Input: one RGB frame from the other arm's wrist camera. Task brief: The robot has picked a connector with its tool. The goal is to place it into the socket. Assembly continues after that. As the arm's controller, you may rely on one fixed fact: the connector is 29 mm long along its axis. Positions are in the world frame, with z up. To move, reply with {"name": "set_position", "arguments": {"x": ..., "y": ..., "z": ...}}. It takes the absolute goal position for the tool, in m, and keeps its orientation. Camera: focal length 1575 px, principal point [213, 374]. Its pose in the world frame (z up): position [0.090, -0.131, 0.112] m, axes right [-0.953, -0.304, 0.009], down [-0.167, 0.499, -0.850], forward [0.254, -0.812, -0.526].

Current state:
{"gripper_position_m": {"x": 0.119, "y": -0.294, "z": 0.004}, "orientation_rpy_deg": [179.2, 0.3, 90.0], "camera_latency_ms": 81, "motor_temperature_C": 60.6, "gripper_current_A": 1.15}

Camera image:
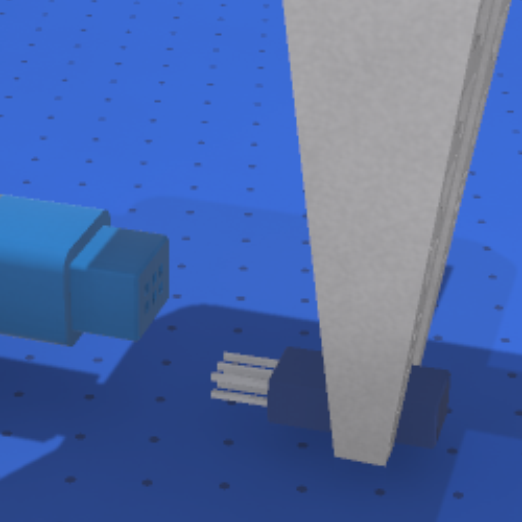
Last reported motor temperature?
60.6 C
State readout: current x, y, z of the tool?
{"x": 0.119, "y": -0.294, "z": 0.004}
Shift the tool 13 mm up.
{"name": "set_position", "arguments": {"x": 0.119, "y": -0.294, "z": 0.017}}
